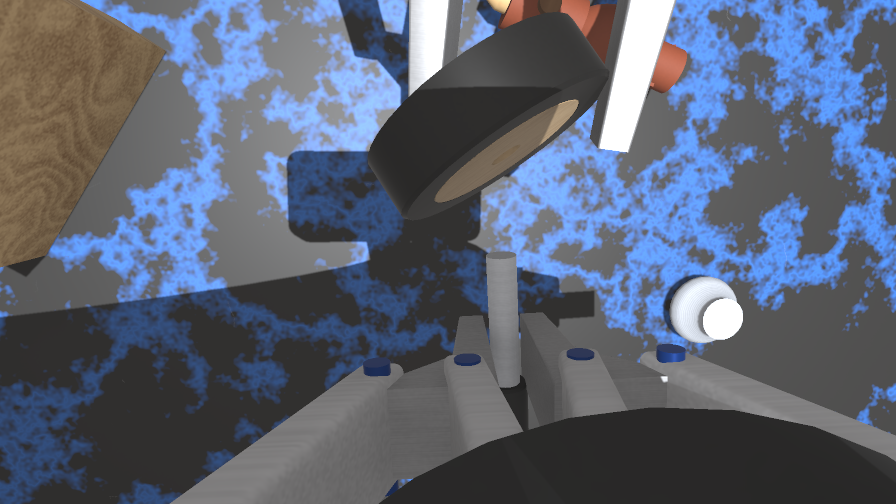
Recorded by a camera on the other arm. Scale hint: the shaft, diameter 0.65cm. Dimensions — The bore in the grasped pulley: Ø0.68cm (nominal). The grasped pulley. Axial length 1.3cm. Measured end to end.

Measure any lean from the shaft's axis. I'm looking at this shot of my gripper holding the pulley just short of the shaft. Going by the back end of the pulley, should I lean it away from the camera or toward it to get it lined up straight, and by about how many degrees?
Toward the camera, 16°
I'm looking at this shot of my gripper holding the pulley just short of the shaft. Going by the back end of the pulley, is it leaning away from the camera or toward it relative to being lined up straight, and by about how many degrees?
Away from the camera, 16°
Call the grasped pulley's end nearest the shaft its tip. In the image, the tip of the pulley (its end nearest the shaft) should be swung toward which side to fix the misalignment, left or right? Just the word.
left
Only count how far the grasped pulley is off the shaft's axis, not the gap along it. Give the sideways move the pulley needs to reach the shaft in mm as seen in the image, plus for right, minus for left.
-2 mm
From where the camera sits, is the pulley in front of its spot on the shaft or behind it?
in front
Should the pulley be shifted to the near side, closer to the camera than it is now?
No
